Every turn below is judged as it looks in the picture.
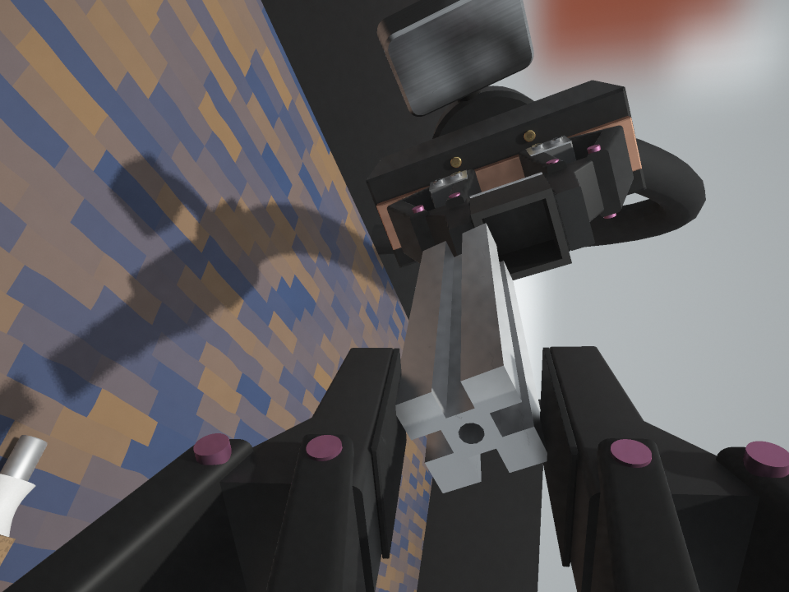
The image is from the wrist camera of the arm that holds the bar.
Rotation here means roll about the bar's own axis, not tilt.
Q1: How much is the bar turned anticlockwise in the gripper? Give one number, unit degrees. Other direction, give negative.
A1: 23.3
